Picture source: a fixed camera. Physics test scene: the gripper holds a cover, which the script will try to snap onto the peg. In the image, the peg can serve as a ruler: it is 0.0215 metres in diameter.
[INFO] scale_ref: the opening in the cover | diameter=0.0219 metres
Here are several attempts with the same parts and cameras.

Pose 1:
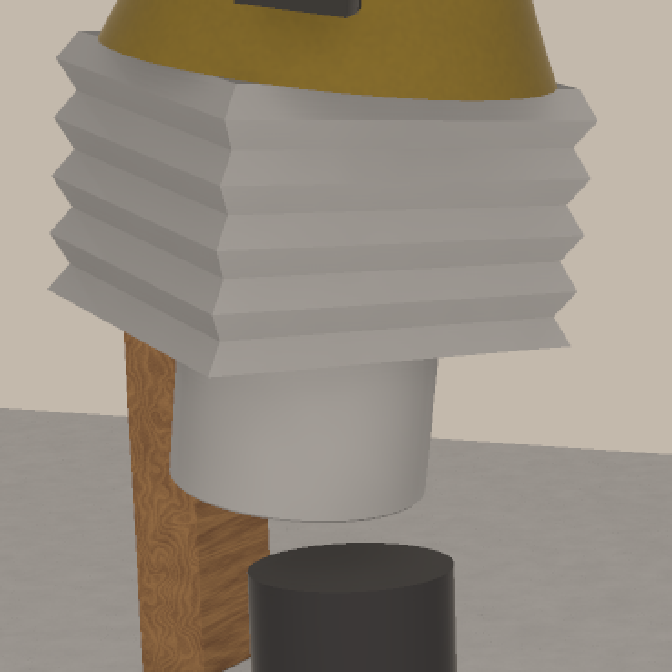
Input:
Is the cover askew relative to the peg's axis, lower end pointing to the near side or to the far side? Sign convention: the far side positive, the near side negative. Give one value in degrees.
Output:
+7
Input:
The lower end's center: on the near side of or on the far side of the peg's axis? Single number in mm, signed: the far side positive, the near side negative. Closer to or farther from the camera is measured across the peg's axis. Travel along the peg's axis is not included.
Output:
+8.4
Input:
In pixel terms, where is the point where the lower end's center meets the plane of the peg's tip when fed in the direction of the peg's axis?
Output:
(301, 549)
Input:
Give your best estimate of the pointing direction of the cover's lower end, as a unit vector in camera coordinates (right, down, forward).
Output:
[-0.12, 0.94, 0.31]

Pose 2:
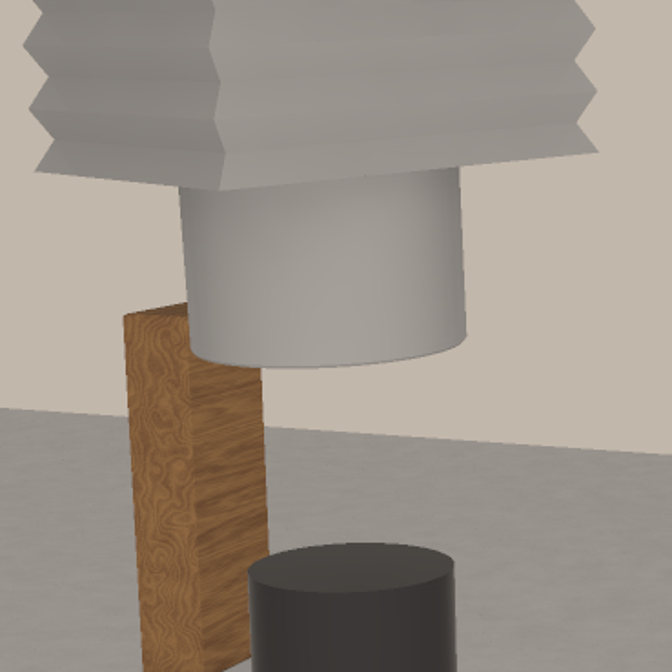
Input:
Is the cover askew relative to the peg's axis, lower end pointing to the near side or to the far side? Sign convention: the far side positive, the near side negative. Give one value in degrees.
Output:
+2
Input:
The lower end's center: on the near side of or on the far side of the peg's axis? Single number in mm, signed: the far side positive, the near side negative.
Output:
-5.4
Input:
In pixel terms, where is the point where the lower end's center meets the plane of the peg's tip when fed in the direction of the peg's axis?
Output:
(338, 579)
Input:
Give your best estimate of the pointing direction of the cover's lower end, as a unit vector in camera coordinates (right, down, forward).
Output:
[0.03, 0.97, 0.24]

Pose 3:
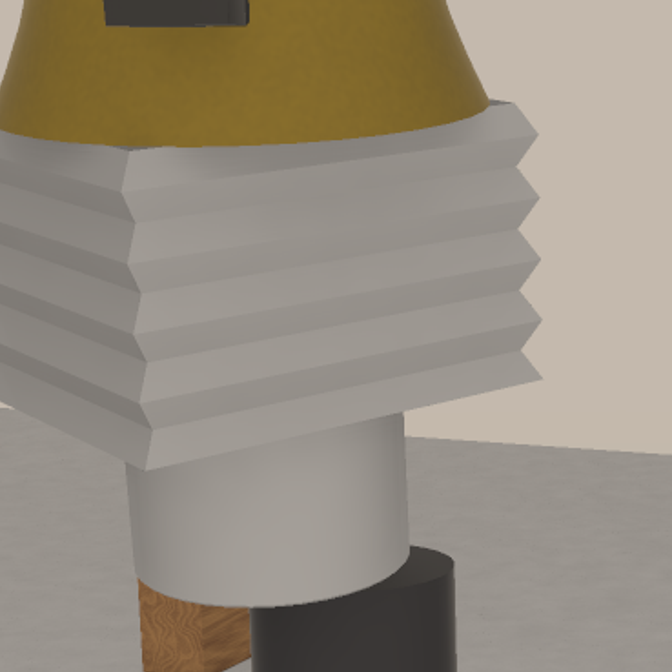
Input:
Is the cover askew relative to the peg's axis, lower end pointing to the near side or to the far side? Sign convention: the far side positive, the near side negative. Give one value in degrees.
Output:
+7
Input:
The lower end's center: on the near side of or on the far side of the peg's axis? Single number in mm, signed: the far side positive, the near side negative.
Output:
-8.0
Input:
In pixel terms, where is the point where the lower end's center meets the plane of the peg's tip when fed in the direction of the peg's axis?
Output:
(274, 588)
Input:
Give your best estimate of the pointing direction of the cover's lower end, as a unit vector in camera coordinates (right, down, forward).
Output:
[0.01, 0.95, 0.32]

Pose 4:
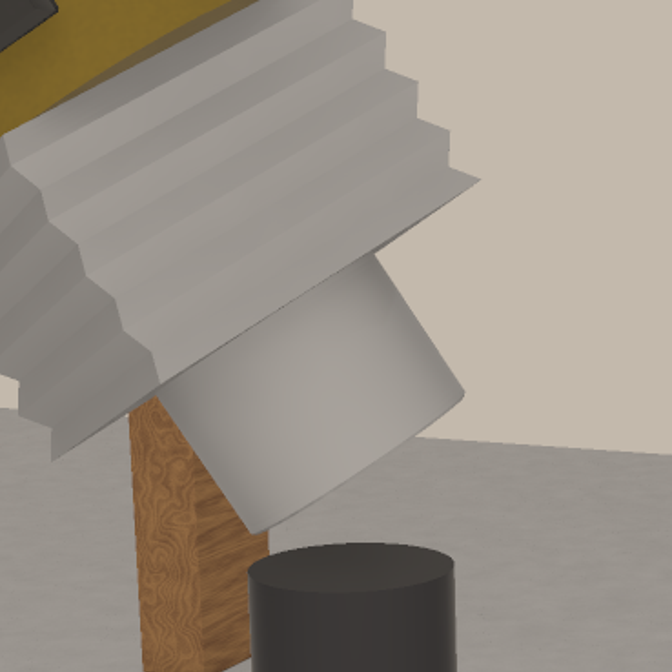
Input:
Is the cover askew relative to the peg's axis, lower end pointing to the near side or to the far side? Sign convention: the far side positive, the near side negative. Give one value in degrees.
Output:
-7
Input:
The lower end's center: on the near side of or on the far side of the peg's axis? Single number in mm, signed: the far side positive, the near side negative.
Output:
+5.6
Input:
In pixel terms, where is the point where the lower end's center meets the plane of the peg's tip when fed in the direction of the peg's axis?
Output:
(362, 553)
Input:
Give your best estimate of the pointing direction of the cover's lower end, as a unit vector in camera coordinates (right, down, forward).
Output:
[0.54, 0.83, 0.14]

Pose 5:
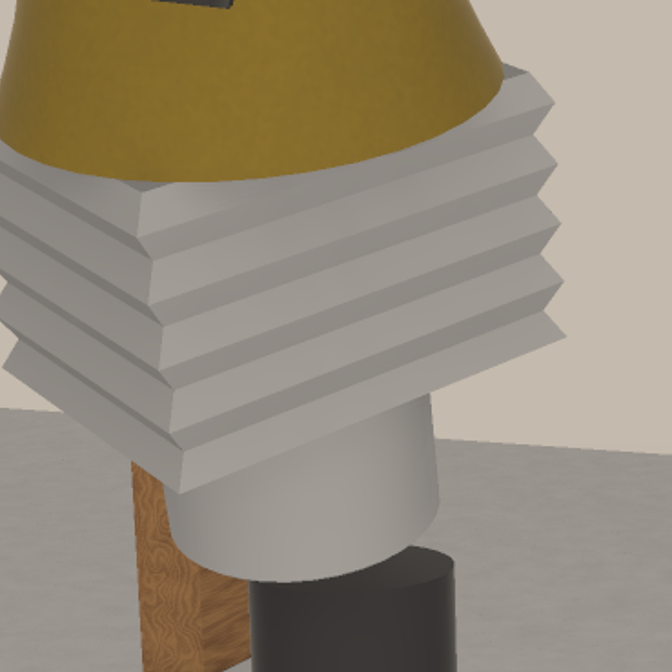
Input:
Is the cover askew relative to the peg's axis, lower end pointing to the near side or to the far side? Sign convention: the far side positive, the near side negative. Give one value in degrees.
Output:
+18
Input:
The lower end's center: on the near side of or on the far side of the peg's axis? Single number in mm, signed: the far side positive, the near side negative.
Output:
-4.7
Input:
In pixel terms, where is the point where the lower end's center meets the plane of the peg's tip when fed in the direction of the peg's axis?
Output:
(308, 579)
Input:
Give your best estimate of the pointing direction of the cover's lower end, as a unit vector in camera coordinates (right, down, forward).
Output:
[0.04, 0.86, 0.51]

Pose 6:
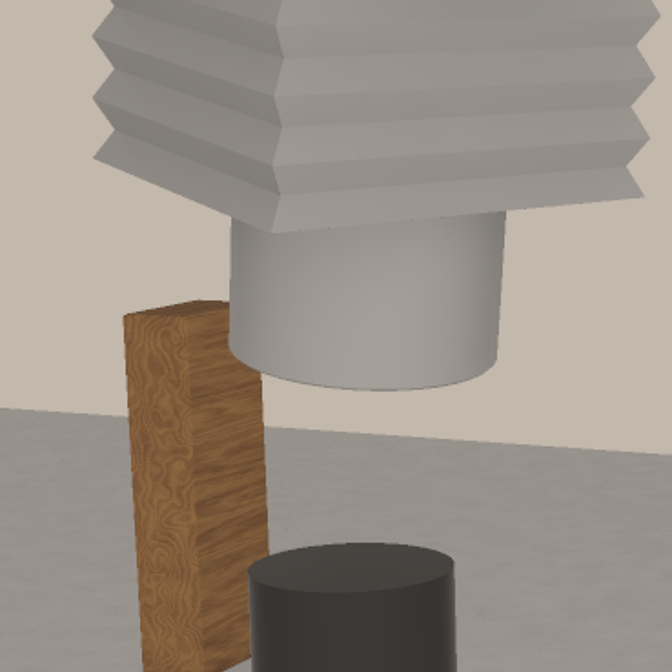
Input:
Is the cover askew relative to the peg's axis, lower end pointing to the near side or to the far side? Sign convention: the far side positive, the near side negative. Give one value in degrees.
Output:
+9
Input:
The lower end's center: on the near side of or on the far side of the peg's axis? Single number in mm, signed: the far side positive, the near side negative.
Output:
-0.3
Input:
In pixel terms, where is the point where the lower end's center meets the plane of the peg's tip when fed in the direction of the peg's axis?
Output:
(371, 566)
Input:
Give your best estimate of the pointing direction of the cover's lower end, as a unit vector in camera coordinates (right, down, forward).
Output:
[-0.08, 0.94, 0.34]

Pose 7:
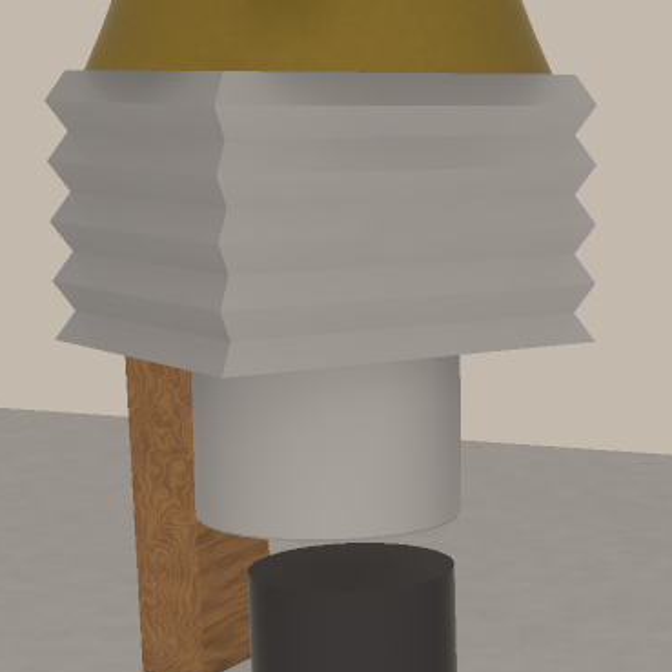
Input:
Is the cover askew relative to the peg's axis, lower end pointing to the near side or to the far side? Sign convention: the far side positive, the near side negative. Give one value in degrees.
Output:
0
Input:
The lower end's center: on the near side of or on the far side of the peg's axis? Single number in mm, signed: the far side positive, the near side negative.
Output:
-0.7
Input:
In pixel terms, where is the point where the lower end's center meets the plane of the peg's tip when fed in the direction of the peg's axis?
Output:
(331, 568)
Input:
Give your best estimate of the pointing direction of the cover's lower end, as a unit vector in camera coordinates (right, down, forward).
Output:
[-0.01, 0.98, 0.20]

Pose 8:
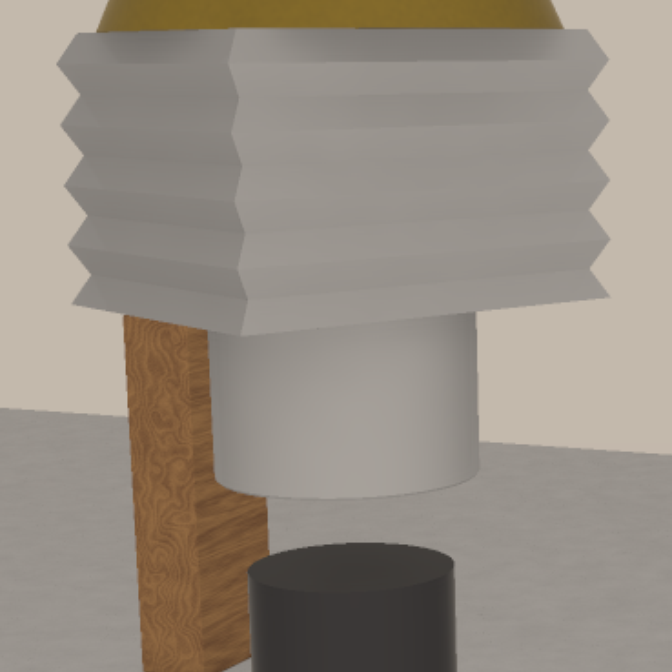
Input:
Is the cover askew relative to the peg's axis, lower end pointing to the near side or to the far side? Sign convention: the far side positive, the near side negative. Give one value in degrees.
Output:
0
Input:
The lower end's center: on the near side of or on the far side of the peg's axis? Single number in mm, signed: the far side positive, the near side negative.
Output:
0.0
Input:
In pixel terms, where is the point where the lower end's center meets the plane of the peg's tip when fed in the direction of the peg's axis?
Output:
(351, 566)
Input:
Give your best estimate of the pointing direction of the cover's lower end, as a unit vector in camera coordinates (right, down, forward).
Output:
[0.01, 0.98, 0.21]
